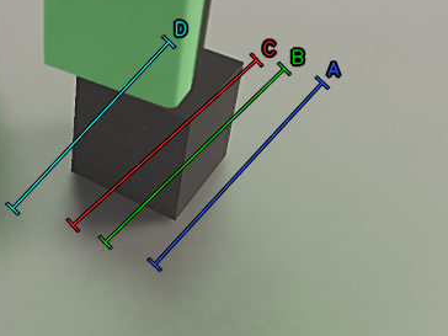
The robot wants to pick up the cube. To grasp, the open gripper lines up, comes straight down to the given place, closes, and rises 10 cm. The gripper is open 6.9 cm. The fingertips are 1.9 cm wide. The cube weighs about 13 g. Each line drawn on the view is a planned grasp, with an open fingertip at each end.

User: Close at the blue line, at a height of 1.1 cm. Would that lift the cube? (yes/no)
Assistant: no
